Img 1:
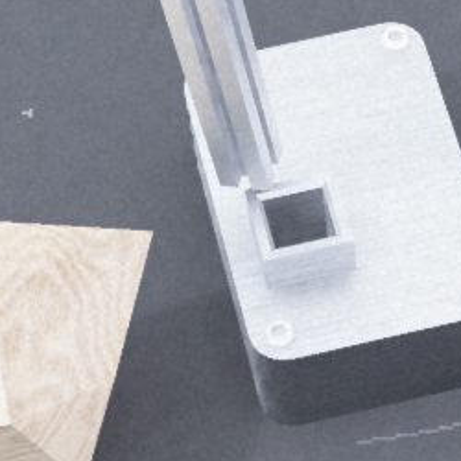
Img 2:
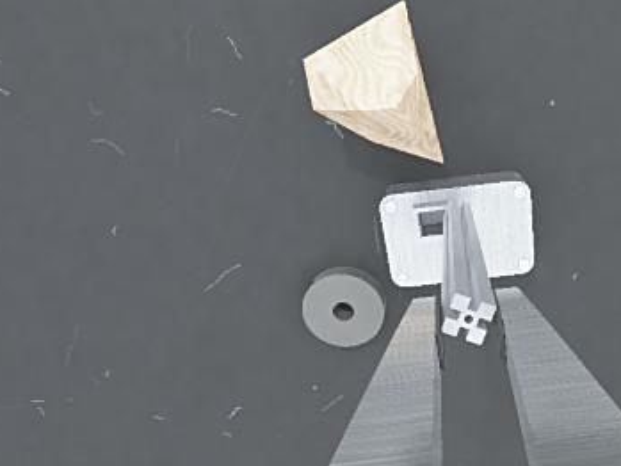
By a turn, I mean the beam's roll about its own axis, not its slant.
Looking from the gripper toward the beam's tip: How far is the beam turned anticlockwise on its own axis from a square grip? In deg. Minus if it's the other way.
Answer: -26.8
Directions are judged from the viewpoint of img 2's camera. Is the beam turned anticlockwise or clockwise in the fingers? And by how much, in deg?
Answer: clockwise, 26.8 degrees
